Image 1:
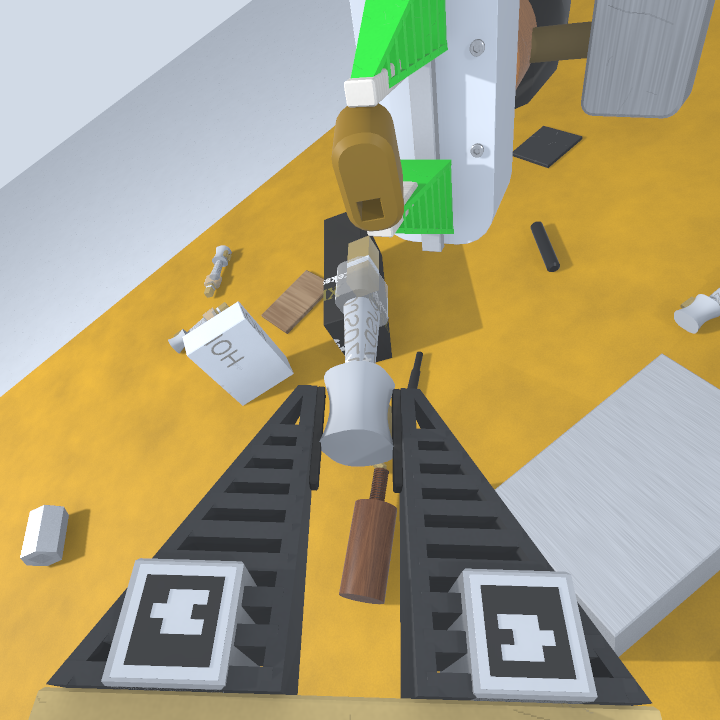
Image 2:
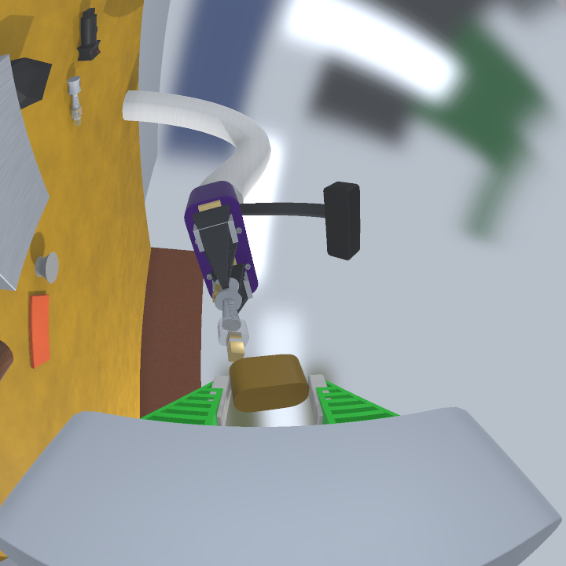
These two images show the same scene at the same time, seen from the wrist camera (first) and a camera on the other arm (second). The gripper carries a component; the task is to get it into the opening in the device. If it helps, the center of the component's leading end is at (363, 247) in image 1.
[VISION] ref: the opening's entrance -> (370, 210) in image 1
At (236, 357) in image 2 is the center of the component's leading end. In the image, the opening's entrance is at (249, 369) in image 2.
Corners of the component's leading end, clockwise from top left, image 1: (348, 243), (369, 234), (379, 251), (359, 258)
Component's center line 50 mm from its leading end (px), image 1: (359, 389)
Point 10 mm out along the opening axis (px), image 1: (370, 232)
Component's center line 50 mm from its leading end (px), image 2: (228, 299)
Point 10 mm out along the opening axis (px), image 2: (246, 353)
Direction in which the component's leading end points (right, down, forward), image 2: [0.23, 0.52, -0.82]
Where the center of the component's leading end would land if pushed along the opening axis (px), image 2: (239, 373)
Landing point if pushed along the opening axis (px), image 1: (364, 224)
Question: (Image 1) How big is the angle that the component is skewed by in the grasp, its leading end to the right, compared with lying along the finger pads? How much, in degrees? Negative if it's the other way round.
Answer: 0.0
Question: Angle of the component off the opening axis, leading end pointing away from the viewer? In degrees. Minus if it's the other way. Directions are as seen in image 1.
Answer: 0.1
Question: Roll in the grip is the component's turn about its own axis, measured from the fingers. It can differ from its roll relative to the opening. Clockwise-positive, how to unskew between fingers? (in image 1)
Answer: +28.7°
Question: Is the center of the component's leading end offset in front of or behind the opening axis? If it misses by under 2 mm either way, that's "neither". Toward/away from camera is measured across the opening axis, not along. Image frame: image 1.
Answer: Behind
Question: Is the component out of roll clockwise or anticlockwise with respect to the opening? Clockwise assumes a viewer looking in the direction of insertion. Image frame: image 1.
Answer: Anticlockwise
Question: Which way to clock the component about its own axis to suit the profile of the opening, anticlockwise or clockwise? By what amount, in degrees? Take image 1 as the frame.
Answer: Clockwise, 14.5°
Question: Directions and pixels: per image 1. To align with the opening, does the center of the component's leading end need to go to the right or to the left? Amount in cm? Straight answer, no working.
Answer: Right, 0.16 cm
